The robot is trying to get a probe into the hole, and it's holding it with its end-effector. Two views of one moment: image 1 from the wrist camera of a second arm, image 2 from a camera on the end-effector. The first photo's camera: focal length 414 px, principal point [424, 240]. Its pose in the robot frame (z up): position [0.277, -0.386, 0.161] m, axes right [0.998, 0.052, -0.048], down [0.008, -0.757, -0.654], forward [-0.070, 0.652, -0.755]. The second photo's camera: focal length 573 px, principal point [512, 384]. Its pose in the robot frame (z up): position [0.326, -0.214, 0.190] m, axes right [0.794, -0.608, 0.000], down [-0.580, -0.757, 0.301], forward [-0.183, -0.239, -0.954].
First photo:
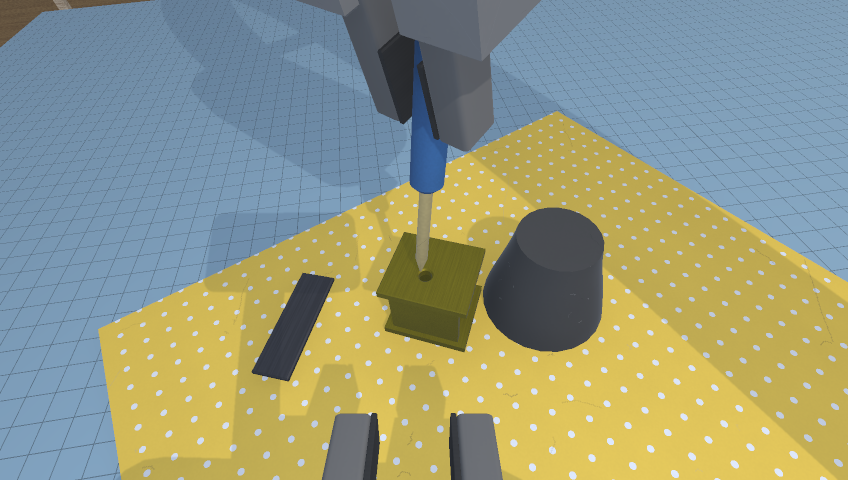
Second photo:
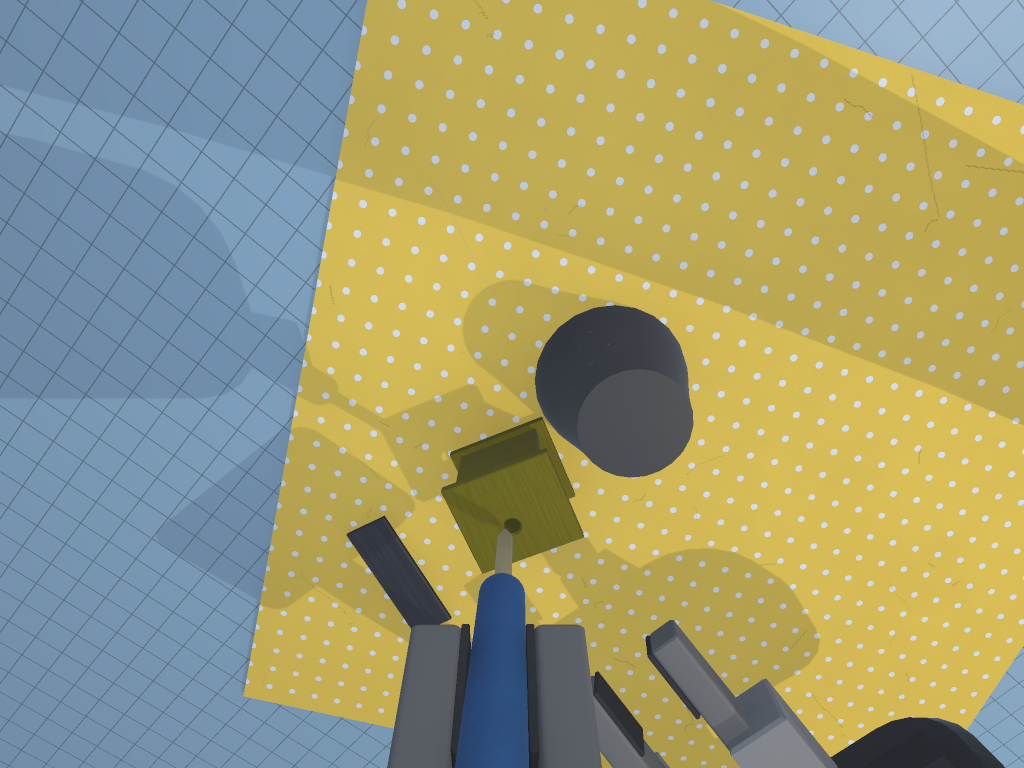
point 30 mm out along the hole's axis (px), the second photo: [512, 587]
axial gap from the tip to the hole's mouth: 1.4 mm
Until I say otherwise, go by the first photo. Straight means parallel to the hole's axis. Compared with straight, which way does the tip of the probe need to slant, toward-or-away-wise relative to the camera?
Away from the camera
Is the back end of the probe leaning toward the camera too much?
No
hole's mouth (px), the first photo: [425, 275]
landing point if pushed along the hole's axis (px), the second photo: [505, 527]
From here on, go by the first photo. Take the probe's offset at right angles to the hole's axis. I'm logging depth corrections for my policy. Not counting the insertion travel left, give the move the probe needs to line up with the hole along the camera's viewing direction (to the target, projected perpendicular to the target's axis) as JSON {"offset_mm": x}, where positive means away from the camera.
{"offset_mm": -1.2}
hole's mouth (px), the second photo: [512, 526]
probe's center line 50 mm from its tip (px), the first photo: [428, 157]
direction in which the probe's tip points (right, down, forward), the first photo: [-0.05, 0.75, 0.66]
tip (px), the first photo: [420, 270]
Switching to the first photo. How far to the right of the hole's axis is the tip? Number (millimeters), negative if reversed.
-1.6
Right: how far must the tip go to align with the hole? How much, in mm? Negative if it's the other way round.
1.6
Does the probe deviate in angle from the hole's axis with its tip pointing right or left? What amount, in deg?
left, 6 deg
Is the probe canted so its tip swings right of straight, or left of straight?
Left
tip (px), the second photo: [505, 529]
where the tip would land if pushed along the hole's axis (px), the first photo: [420, 272]
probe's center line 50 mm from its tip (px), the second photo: [500, 615]
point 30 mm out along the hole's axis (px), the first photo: [421, 222]
